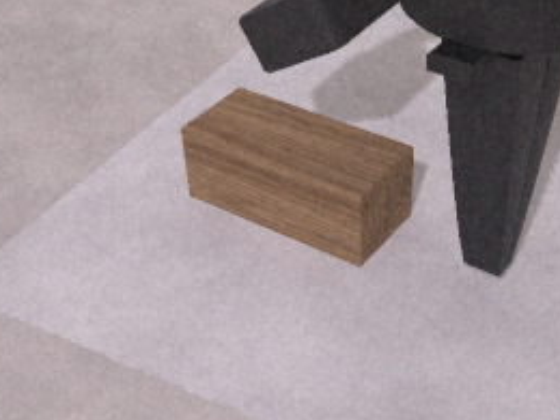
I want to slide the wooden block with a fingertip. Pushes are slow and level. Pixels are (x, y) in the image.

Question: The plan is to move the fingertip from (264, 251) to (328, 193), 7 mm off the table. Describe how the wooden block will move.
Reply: It slides, and turns counterclockwise by about 25° (seen from above).
